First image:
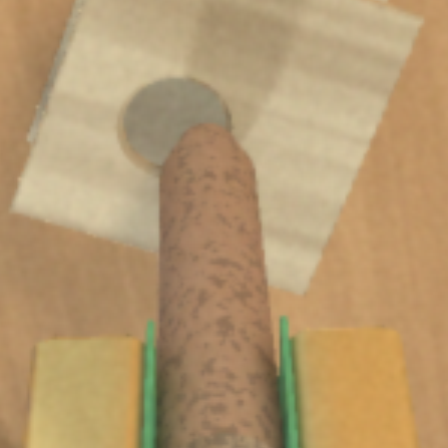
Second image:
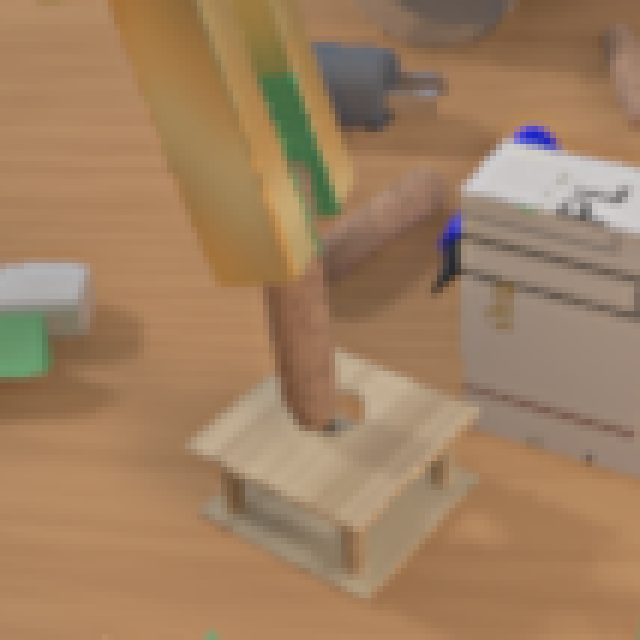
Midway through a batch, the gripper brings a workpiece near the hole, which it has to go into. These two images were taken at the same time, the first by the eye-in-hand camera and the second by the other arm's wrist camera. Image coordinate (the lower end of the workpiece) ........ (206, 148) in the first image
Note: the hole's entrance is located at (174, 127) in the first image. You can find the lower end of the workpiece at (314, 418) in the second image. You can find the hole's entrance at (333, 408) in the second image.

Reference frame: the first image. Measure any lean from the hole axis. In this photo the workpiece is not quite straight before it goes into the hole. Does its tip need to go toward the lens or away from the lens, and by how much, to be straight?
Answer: Away from the lens, 2°

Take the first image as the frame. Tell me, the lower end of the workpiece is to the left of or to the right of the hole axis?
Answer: right

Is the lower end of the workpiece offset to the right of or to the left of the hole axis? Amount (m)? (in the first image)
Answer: right, 0.0040 m

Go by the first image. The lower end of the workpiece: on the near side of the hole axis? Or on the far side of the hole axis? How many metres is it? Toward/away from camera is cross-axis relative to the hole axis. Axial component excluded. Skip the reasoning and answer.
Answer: far side, 0.0027 m

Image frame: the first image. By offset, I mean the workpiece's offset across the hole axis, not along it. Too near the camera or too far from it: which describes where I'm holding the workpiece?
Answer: Too far from it.
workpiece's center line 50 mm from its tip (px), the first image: (219, 438)
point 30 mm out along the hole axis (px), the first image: (171, 264)
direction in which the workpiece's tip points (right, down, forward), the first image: [-0.07, -0.34, 0.94]
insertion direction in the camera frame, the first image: [-0.05, -0.30, 0.95]
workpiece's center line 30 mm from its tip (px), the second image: (294, 296)
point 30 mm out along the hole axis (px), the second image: (322, 286)
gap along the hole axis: 0.0003 m
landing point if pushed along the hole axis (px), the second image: (314, 419)
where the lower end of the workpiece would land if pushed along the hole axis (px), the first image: (206, 147)
